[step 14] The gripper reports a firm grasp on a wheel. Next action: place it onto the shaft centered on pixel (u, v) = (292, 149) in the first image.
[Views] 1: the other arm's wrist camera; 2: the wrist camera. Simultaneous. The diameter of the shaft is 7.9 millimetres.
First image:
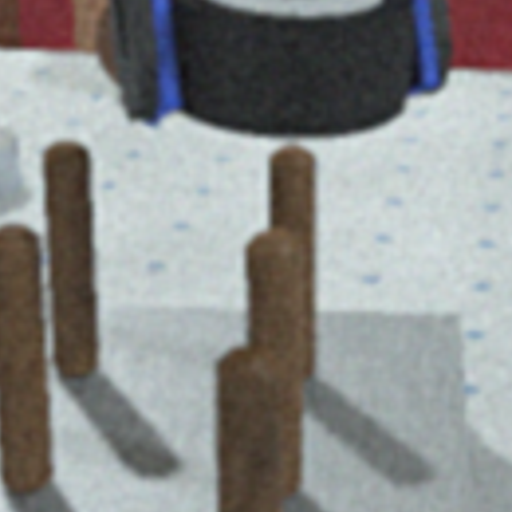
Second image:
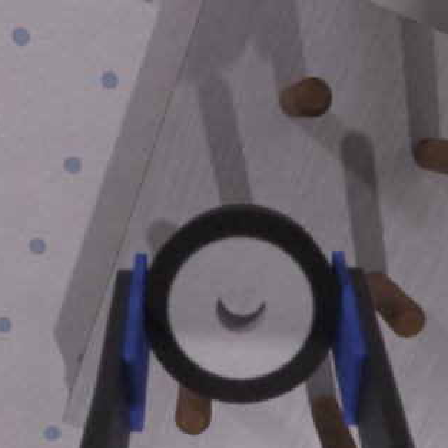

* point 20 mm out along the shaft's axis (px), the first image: (291, 25)
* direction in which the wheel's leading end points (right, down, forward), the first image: [-0.06, 0.94, 0.33]
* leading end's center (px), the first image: (285, 99)
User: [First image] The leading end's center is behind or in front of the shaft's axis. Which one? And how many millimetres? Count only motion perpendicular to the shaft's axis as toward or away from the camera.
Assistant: in front, 33.4 mm
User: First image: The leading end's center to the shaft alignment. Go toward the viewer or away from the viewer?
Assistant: away
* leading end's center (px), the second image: (242, 293)
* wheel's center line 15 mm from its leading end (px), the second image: (241, 309)
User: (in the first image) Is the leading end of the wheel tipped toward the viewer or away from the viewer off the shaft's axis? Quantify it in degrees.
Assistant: away, 1°
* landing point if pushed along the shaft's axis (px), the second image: (239, 274)
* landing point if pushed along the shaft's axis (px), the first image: (285, 228)
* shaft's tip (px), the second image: (192, 420)
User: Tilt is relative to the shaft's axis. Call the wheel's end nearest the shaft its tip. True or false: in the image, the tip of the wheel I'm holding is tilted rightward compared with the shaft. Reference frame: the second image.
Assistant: True
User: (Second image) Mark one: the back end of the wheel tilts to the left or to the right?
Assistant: left
